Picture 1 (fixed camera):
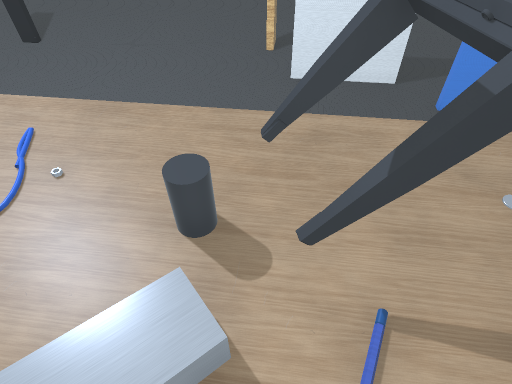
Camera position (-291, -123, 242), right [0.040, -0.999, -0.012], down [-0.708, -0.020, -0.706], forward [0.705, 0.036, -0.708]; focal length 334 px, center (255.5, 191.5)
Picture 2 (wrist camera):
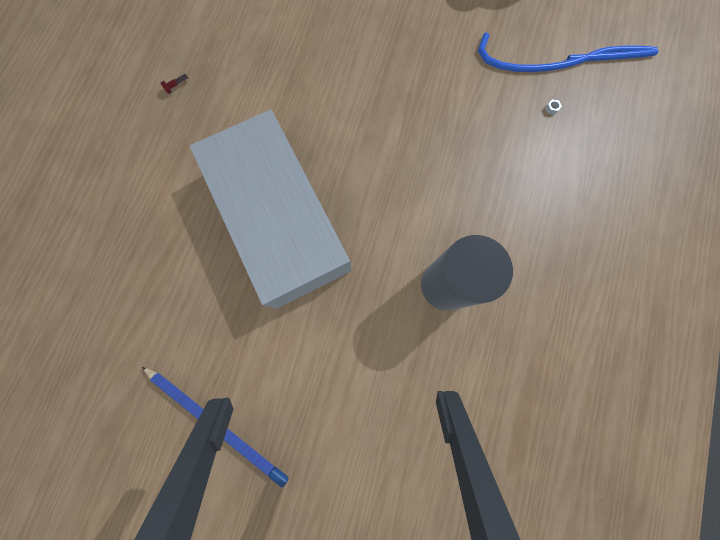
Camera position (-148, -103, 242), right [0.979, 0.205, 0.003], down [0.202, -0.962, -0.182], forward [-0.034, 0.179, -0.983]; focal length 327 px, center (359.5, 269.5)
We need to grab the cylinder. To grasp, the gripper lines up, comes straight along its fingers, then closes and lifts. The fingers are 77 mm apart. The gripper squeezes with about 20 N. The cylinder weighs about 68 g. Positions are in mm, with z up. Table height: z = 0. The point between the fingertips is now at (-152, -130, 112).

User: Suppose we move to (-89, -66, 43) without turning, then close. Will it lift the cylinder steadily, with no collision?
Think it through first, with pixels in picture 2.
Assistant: Open fingertips: (403, 291) and (527, 287)
Their height above the table: 43 mm
Way in: clear.
The fingers overlap it by 18 mm from their tips.
Width at the pads: 35 mm
Once gripped, the pads press on it about 20° from head-on.
Weight: about 68 g
Center of mass: (459, 278)
The pads can hold that.
Answer: Yes.

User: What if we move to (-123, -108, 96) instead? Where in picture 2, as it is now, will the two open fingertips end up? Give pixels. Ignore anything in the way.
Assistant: (324, 355) and (500, 350)

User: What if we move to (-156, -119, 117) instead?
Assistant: (223, 370) and (432, 364)

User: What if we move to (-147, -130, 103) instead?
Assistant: (253, 400) and (443, 394)

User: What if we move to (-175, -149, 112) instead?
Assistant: (158, 441) and (367, 434)
